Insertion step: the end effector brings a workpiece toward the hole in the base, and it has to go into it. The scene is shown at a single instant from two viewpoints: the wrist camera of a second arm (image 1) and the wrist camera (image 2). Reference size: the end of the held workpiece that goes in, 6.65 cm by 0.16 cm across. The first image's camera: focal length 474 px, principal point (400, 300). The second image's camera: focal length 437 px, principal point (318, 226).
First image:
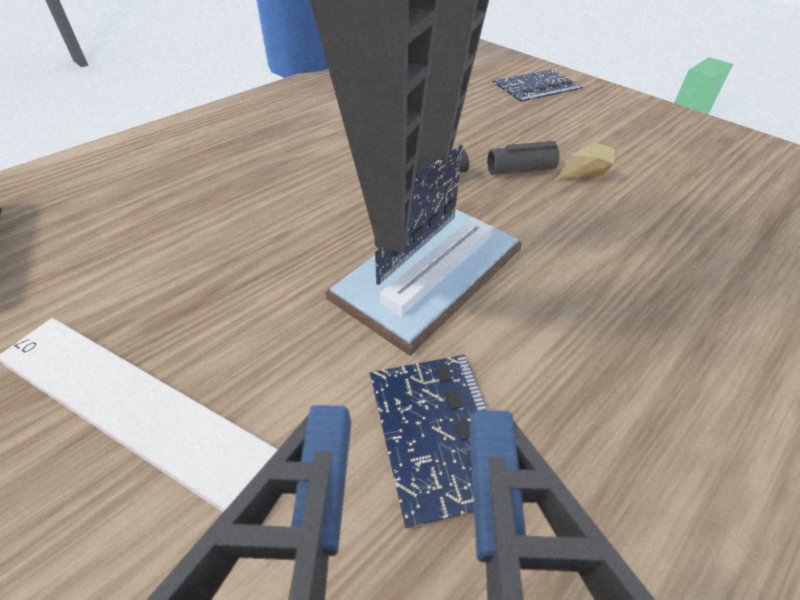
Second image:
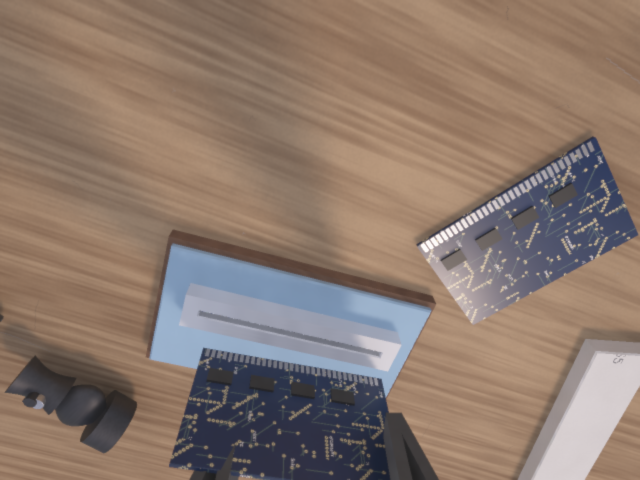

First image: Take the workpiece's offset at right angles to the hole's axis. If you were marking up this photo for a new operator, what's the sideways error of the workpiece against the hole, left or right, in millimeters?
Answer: Left, 11.8 mm
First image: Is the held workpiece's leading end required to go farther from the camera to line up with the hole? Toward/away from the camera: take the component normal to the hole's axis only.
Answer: no
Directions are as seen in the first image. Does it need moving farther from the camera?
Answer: No.
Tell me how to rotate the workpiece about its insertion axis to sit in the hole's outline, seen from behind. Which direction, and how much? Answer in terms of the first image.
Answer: Clockwise, 3 degrees
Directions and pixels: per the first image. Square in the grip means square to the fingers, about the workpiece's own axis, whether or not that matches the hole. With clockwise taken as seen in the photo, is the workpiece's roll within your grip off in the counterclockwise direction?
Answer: No
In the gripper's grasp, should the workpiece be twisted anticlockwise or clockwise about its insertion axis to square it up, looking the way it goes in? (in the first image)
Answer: Anticlockwise
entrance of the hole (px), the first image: (440, 257)
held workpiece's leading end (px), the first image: (418, 249)
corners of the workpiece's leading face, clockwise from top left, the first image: (377, 282), (450, 218), (453, 219), (380, 284)
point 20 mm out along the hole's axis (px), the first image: (443, 226)
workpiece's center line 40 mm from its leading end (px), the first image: (421, 182)
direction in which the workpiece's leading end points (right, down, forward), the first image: [-0.01, 0.69, 0.73]
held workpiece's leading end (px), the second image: (294, 364)
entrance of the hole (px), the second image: (292, 335)
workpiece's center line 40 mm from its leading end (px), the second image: (292, 467)
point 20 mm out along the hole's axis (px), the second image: (291, 377)
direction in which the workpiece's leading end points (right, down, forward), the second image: [-0.04, -0.44, 0.90]
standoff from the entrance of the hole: 1.7 mm
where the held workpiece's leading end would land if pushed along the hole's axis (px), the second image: (294, 361)
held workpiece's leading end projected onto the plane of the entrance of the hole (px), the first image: (418, 251)
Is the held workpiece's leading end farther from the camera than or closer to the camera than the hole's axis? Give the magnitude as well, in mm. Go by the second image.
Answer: farther, 12.2 mm
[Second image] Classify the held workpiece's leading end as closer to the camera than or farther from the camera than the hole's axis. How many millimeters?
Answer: farther, 12.2 mm
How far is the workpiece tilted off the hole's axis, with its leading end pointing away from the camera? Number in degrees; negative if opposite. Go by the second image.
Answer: 0
